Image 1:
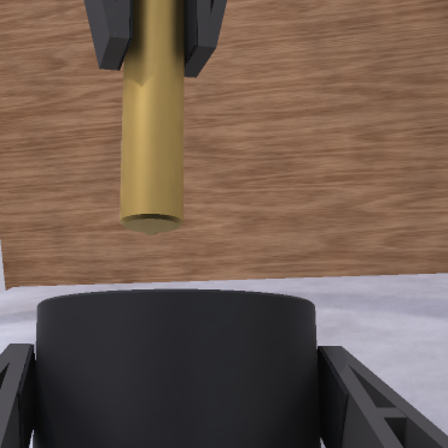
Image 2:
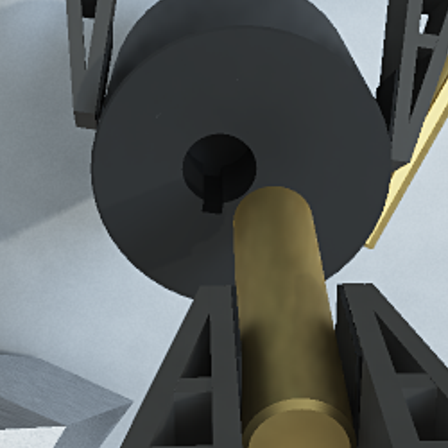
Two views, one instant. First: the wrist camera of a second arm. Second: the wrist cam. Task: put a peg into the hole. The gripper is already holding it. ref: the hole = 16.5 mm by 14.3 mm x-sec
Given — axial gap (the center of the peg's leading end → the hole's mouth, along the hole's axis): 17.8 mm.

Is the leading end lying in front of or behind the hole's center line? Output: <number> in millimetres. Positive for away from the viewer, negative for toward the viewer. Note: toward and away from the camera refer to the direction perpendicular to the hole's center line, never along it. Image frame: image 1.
1
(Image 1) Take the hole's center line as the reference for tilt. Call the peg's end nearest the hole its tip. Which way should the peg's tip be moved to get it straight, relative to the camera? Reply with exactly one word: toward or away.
away
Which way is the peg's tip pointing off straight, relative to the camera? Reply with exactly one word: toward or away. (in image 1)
toward
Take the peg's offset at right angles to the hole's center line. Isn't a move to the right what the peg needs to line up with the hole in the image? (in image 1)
Yes
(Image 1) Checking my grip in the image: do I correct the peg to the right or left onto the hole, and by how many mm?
Right, 9 mm
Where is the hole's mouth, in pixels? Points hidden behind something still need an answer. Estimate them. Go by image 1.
(195, 306)
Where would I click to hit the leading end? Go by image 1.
(151, 226)
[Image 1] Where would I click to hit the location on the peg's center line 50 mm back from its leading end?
(154, 20)
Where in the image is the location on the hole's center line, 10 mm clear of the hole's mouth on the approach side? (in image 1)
(195, 260)
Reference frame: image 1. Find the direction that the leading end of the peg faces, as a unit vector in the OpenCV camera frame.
[-0.02, 0.98, -0.21]
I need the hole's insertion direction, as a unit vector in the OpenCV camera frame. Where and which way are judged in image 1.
[-0.01, 0.98, -0.18]
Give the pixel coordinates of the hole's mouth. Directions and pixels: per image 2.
(219, 168)
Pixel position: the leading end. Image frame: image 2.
(272, 220)
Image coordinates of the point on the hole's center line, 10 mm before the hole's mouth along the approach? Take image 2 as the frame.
(220, 188)
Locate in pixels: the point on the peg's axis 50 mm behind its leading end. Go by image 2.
(291, 384)
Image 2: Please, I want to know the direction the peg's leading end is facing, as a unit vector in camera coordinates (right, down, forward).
[-0.01, -0.40, 0.92]
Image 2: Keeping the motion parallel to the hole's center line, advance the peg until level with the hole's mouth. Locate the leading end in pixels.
(266, 182)
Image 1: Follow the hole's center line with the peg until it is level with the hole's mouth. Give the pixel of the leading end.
(151, 306)
